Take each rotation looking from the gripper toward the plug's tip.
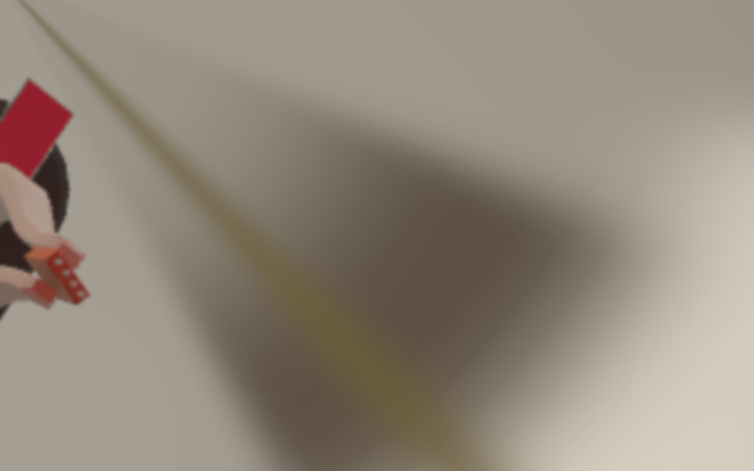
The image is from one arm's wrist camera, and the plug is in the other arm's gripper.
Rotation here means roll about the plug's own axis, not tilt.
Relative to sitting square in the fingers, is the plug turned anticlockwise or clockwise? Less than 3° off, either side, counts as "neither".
anticlockwise
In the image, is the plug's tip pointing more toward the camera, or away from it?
toward
